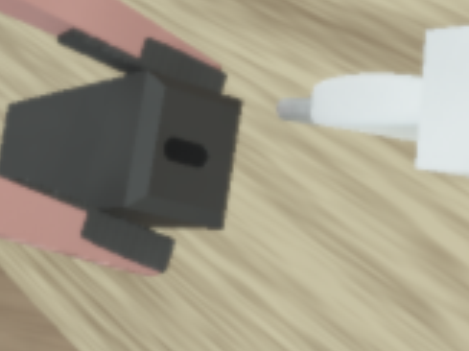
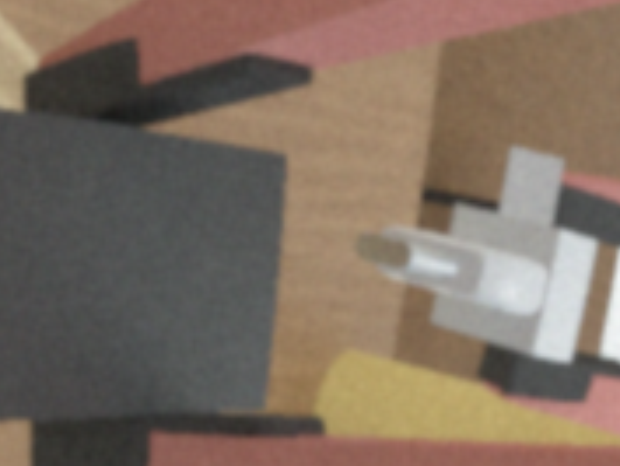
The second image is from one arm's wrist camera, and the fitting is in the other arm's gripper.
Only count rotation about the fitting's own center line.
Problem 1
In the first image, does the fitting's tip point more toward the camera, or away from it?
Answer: Away
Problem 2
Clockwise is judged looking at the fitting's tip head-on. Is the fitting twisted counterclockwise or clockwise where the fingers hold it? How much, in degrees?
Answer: Counterclockwise, 5°
